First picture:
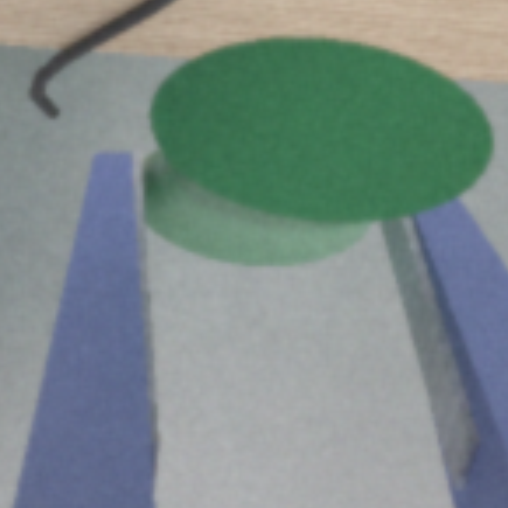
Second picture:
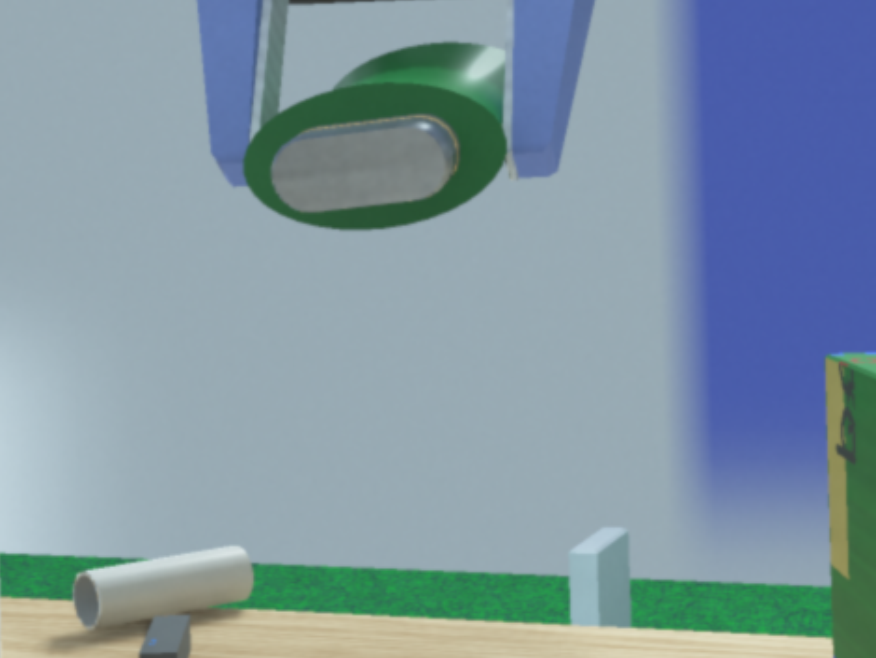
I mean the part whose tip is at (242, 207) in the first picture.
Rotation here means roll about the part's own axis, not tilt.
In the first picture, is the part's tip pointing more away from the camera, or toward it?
Away

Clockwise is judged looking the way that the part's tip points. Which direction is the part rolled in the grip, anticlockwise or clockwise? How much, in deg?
Clockwise, 5 deg

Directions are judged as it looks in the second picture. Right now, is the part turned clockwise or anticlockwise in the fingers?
Anticlockwise

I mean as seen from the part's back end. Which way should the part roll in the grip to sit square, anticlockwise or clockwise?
Anticlockwise

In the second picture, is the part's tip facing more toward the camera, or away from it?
Toward
